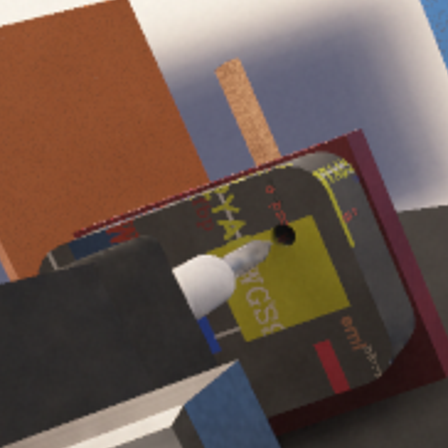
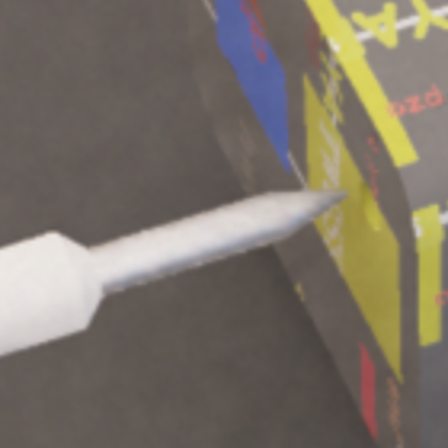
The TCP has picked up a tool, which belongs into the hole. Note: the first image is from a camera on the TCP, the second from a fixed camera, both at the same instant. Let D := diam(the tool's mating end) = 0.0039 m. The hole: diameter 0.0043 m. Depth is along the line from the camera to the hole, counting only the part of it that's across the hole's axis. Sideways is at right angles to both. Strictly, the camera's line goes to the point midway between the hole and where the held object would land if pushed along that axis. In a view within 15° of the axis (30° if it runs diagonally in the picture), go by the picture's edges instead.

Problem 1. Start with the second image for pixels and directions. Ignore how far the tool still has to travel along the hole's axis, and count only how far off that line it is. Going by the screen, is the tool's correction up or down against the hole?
The correction is down on the screen.

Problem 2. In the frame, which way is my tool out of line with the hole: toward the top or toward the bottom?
top

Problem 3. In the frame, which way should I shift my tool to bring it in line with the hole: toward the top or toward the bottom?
bottom

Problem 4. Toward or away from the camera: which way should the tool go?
Toward the camera
